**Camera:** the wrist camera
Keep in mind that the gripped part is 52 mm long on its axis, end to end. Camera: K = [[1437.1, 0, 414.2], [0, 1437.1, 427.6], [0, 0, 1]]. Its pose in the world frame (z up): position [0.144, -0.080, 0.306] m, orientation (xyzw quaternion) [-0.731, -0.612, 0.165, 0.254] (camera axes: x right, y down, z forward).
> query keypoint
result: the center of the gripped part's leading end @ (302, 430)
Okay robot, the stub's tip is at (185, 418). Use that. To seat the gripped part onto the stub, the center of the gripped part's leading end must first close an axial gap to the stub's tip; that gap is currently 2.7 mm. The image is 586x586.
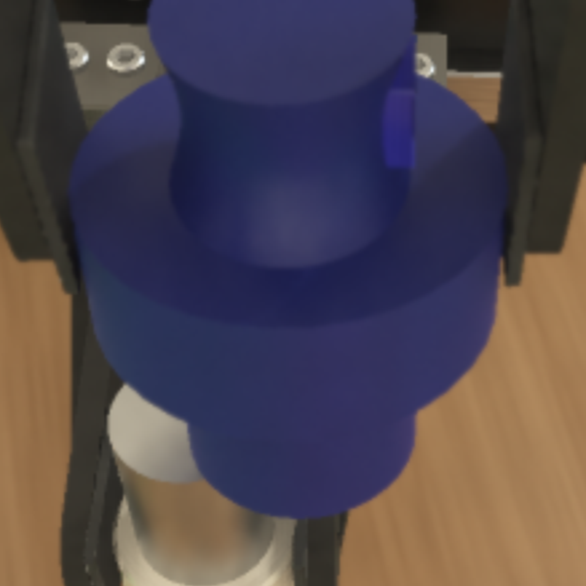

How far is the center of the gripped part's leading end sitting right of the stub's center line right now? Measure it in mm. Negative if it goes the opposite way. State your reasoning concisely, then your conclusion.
Leading end at (302, 430), stub at (185, 418)
Gap along the axis ≈ 2.7 mm
Pushed straight on, it lands at (304, 444)
Its miss has a component of 113.7 px right
Scale that way ≈ 9.08 px/mm
Offset = 113.7 / 9.08 = 12.5 mm
Final answer: 12.5
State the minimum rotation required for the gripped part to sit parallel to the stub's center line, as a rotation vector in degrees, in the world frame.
[1, 6, 0]
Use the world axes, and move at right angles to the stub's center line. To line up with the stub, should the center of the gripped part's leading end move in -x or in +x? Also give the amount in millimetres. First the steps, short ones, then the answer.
Move right ≈ -12.5 mm, along [0.02, 1.00, 0.05]
Move away from the camera ≈ 5.7 mm, along [-1.00, 0.03, -0.01]
x: -12.5 × 0.02 + 5.7 × -1.0 = -6.0 mm
Final answer: 6.0 mm -x
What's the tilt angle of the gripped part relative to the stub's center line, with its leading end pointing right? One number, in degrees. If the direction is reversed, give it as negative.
-1
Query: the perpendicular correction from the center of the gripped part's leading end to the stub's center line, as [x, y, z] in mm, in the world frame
[-6.0, -12.4, -0.6]
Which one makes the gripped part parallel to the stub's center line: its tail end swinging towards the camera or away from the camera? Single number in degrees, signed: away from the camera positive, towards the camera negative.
-6
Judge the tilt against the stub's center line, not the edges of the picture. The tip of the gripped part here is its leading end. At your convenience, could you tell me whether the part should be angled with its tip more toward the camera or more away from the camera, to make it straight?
Away
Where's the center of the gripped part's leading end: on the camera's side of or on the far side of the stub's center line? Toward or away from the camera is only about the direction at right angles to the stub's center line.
camera's side
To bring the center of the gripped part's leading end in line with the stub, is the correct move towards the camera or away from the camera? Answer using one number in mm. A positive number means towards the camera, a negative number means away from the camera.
-5.7
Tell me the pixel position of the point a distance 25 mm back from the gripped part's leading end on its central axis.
(294, 259)
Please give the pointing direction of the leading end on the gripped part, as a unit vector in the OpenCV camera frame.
[-0.03, 0.66, 0.75]
